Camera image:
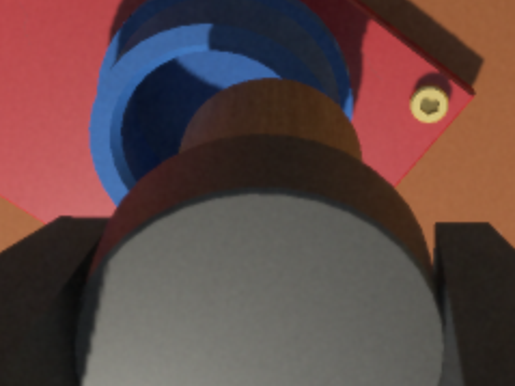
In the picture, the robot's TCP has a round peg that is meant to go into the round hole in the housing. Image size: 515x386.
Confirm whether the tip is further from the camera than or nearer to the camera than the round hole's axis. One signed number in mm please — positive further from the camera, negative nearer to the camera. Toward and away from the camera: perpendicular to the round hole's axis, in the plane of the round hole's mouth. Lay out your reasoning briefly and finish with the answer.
Tip at [271, 164], round hole at [215, 144]
Gap along the axis ≈ 8.7 mm
Pushed straight in, it lands at [275, 140]
Its miss has a component of 16.7 px nearer to the camera
Scale that way ≈ 6.4 px/mm
Offset = 16.7 / 6.4 = 2.6 mm
Answer: -2.6
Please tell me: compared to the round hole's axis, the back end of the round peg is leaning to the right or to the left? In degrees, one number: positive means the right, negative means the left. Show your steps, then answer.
Tip at [271, 164]
30 mm back along its center line: [266, 269]
If it were straight, that would be at [255, 269]
The difference has a component of 11.1 px to the right
At about 8.96 px/mm, that's 11.1 / 8.96 = 1.2 mm
Its back end leans asin(1.2 / 30) = 2° that way, so its tip points to the left
Answer: 2
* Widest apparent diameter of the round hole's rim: 192 px
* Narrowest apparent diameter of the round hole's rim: 173 px
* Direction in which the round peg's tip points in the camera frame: [-0.10, -0.41, 0.91]
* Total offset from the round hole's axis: 8.6 mm
